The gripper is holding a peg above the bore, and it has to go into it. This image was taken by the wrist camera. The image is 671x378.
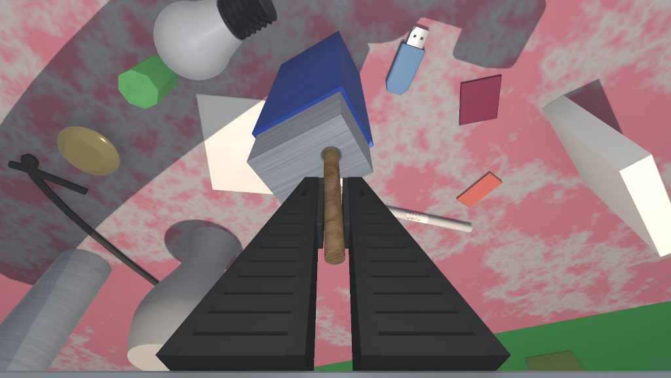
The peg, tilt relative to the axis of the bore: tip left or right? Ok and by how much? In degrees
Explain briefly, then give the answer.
Tip at (331, 153)
50 mm back along its center line: (334, 253)
If it were straight, that would be at (330, 246)
The difference has a component of 4.7 px right
At about 3.5 px/mm, that's 4.7 / 3.5 = 1.3 mm
Its rear end leans asin(1.3 / 50) = 1° that way, so its tip points left
Answer: 1° left
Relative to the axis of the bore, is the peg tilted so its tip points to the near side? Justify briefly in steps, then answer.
Tip at (331, 153)
50 mm back along its center line: (334, 253)
If it were straight, that would be at (330, 246)
The difference has a component of 7.0 px to the far side
At about 2.36 px/mm, that's 7.0 / 2.36 = 3.0 mm
Its rear end leans asin(3.0 / 50) = 3° that way, so its tip points to the near side
Answer: yes
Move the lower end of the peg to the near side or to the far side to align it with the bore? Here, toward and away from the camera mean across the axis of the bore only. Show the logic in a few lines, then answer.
Tip at (331, 153), bore at (331, 156)
Gap along the axis ≈ 0.3 mm
Pushed straight in, it lands at (331, 153)
Its miss has a component of 2.5 px to the near side
Scale that way ≈ 2.11 px/mm
Offset = 2.5 / 2.11 = 1.2 mm
Answer: far side
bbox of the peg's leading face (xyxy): [323, 147, 338, 159]
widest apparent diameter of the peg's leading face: 15 px
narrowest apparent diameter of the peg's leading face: 12 px
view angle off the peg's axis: 35°
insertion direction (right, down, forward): [0.00, -0.62, 0.78]
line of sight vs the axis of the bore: 32°
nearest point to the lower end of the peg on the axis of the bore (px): (331, 156)
